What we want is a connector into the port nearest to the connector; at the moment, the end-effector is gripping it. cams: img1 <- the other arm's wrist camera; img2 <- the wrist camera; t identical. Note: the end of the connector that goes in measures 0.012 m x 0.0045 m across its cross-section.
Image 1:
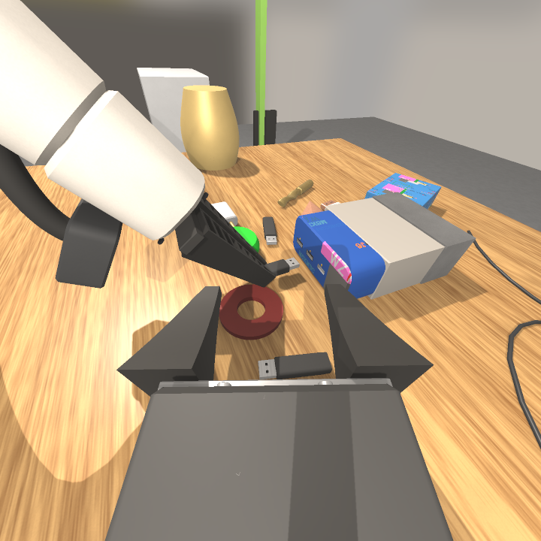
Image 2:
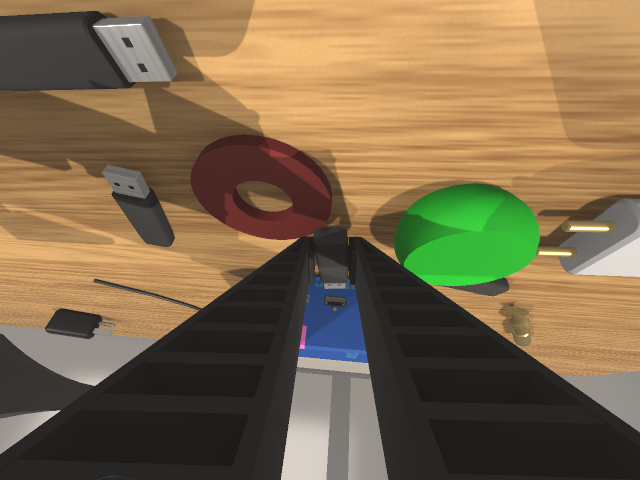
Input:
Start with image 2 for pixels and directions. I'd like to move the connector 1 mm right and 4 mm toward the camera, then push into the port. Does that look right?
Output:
No. Tilt the connector's rear end 4 deg right, pivoting on its leading end. Twist it 4 deg clockwise, as seen from its rear end. Then make that move, and push it straight in.
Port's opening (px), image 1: (309, 255)
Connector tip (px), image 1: (296, 262)
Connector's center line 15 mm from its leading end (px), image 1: (283, 266)
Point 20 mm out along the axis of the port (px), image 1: (292, 259)
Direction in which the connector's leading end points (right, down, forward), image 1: [0.90, -0.28, 0.34]
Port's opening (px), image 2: (335, 301)
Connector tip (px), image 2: (334, 285)
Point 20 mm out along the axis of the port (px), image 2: (336, 289)
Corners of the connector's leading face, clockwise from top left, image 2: (324, 281), (345, 281), (345, 288), (324, 288)
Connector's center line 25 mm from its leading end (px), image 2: (333, 265)
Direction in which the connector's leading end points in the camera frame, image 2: [0.08, 0.55, 0.83]
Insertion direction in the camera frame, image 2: [0.02, 0.54, 0.84]
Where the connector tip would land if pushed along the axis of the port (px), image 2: (334, 294)
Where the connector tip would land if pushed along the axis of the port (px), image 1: (309, 258)
